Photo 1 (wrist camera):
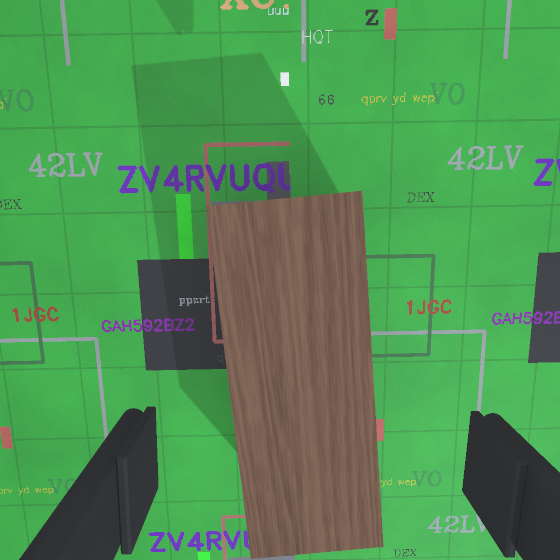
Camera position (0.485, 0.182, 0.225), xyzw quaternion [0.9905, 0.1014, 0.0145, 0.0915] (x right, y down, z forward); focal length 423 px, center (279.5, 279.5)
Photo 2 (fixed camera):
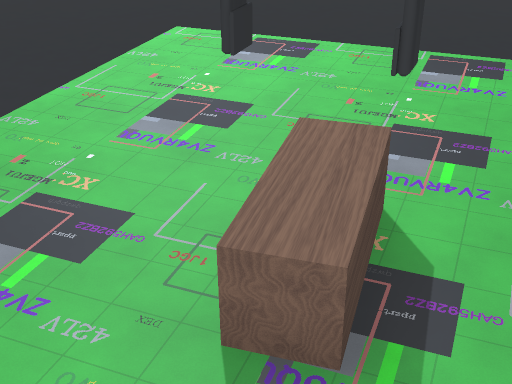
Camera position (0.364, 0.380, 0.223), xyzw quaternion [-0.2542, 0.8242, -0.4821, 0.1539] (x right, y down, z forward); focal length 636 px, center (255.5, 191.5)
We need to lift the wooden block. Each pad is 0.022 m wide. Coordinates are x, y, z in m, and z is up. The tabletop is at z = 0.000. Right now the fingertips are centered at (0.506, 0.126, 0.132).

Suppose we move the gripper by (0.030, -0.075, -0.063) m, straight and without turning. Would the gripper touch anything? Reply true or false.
false

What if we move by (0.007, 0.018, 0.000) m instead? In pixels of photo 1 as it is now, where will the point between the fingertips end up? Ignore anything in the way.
(359, 387)
